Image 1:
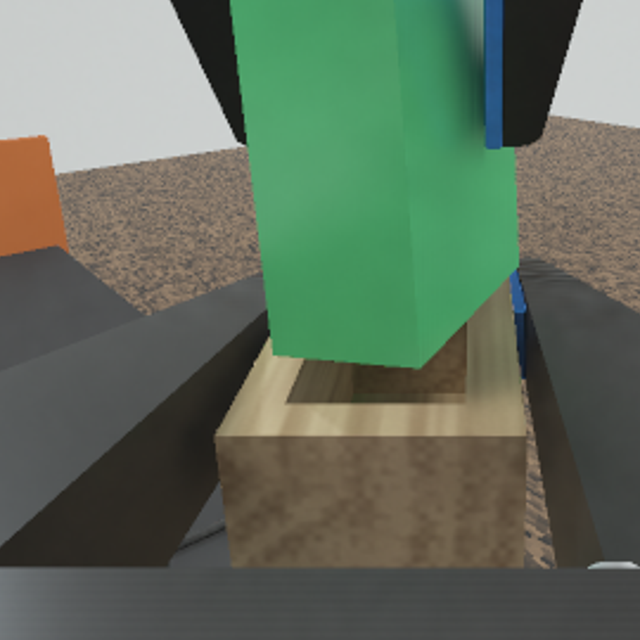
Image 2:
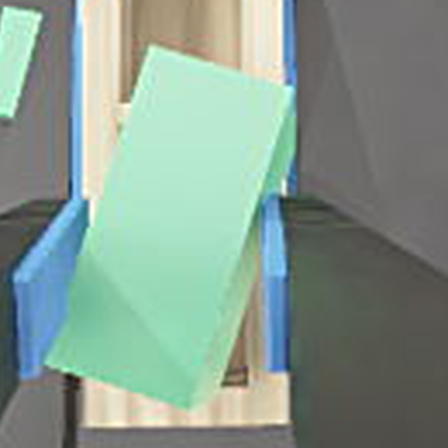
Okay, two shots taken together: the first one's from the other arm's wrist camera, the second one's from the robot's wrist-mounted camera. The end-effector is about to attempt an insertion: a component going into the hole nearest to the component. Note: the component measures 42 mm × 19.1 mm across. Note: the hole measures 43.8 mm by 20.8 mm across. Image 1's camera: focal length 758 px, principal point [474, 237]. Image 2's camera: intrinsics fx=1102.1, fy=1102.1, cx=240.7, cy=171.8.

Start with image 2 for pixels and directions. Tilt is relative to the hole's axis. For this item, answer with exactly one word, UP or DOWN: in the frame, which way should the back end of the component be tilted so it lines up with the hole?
DOWN

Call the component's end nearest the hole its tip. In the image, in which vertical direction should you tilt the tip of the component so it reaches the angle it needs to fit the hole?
Up

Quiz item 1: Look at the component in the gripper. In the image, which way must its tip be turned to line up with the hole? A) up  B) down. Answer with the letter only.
A

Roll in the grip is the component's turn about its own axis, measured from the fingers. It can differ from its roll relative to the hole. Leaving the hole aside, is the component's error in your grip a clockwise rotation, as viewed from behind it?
Yes

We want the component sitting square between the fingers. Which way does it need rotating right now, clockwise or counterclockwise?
It needs rotating counterclockwise, by 18°.

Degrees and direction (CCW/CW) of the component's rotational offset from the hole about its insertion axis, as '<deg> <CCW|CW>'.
18 CW

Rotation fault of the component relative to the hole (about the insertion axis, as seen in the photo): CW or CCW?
CW

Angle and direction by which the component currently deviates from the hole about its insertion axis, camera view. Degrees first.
18° clockwise

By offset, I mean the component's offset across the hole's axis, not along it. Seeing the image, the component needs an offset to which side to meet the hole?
The left

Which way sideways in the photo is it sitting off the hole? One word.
right

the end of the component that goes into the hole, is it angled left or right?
right
